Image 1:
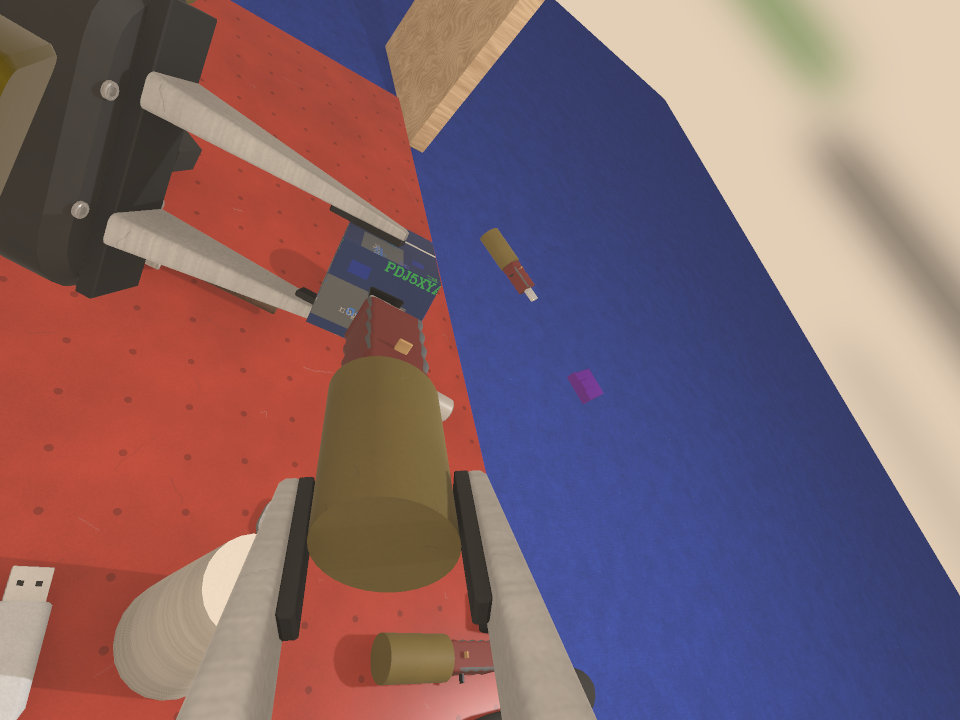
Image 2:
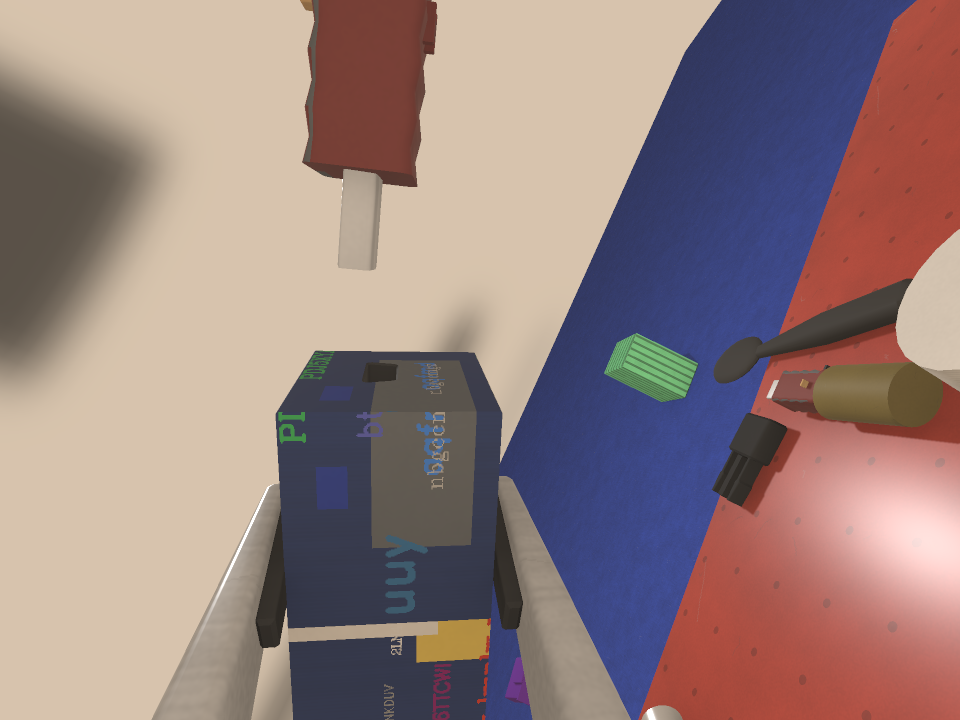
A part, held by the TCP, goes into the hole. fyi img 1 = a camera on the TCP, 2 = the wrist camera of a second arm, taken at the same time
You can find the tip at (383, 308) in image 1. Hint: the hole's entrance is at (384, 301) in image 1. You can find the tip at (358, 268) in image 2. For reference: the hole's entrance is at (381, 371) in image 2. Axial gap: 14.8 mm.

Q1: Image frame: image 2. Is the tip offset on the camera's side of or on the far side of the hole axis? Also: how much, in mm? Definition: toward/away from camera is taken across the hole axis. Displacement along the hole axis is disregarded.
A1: 0.9 mm to the camera's side

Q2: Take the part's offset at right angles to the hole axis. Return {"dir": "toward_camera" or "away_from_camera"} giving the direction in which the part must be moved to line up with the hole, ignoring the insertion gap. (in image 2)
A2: {"dir": "away_from_camera"}

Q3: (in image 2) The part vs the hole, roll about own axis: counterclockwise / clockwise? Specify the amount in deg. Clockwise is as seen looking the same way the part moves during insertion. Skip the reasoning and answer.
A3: 4.2° clockwise

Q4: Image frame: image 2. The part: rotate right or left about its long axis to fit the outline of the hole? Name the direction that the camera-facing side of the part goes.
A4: right

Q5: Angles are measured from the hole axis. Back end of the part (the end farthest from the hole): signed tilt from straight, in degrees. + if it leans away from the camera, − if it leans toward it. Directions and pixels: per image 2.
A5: 3.8°

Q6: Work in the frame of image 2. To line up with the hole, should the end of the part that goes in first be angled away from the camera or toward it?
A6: away
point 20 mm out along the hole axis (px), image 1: (382, 327)
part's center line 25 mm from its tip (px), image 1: (384, 359)
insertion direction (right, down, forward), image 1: [-0.12, -0.43, 0.90]
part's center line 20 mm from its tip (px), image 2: (368, 110)
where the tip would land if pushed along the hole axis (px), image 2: (359, 373)
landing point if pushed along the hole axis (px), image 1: (385, 290)

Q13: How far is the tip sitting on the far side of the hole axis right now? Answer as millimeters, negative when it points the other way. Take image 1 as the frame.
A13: -3.1

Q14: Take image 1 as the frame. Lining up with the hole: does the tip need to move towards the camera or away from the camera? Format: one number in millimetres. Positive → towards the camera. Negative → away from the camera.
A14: -3.1
